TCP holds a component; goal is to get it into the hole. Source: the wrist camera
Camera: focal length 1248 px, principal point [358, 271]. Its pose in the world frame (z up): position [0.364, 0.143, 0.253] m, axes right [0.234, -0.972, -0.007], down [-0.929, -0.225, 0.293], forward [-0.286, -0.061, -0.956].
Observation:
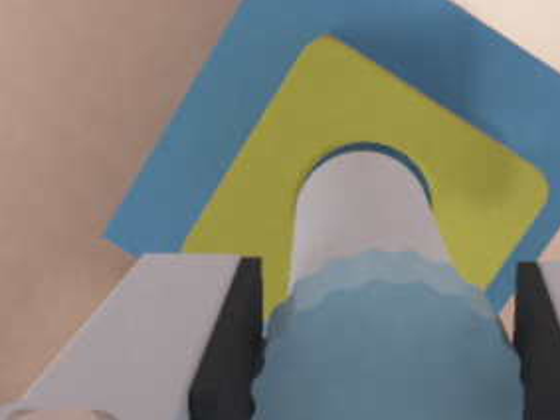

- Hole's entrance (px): [365, 209]
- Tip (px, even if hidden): [362, 215]
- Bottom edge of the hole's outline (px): [365, 273]
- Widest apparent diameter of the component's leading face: 119 px
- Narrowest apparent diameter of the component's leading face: 115 px
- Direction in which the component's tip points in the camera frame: [-0.03, -0.26, 0.96]
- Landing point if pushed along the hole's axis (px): [362, 168]

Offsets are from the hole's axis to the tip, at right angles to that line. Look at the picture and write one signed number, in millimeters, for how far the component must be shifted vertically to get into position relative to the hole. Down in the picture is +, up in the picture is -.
+7 mm

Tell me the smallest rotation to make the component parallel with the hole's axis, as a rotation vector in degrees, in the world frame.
[-2, -2, 0]

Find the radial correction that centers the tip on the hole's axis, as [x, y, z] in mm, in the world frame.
[-6.5, -2.0, 0.0]

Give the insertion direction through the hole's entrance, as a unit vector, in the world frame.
[0.00, 0.00, -1.00]

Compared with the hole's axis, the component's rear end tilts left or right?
Right

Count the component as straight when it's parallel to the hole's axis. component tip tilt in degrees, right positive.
-2

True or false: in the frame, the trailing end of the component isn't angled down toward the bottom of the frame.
True
